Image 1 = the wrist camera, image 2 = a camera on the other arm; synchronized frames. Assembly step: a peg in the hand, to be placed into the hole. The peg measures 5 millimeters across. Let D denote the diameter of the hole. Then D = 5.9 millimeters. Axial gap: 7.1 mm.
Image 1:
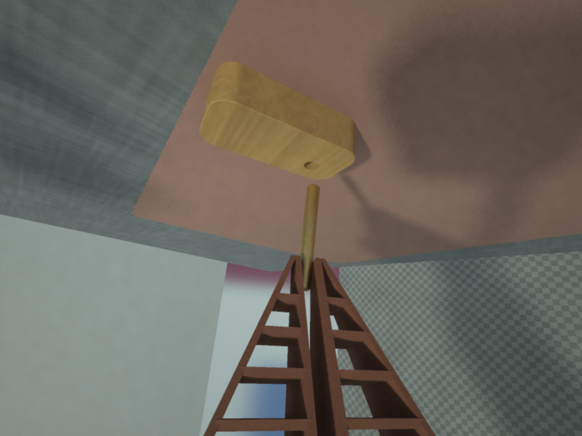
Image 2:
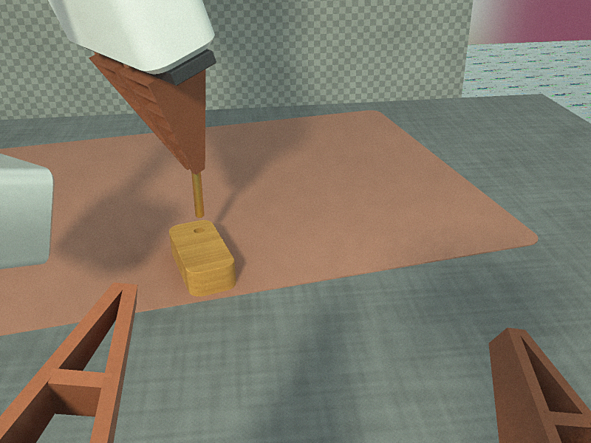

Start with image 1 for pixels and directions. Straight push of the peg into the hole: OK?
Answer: No. Tilt the peg's tail end 2° right, pivoting on its leading end. Shift the peg 1.3 mm left and 3.1 mm towards the camera. Then guide it straight in.
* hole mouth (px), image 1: (311, 165)
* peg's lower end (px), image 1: (313, 185)
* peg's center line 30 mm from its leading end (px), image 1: (305, 261)
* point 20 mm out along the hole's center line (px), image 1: (308, 213)
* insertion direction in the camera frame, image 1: [0.08, -0.94, 0.33]
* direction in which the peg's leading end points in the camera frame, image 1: [0.12, -0.93, 0.34]
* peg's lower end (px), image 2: (200, 216)
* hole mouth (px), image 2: (199, 230)
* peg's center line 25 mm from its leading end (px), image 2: (196, 176)
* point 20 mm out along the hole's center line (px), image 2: (195, 198)
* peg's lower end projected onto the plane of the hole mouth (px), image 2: (201, 227)
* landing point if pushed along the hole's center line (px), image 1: (314, 170)
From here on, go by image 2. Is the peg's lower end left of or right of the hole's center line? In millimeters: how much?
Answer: right, 1.4 mm
